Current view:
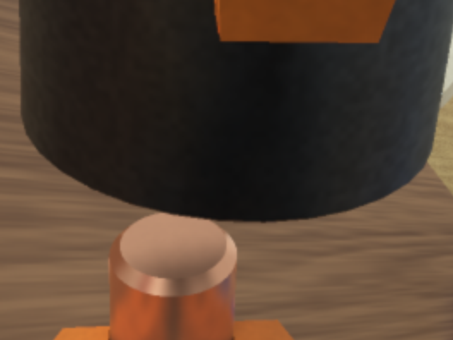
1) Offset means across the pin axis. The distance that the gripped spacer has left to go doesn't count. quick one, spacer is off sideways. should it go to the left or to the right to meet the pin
to the left
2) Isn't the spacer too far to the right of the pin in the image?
Yes
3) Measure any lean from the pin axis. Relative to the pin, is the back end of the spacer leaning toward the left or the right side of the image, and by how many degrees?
Toward the right side, 2 degrees
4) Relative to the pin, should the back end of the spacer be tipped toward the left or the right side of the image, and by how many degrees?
Toward the left side, 2 degrees
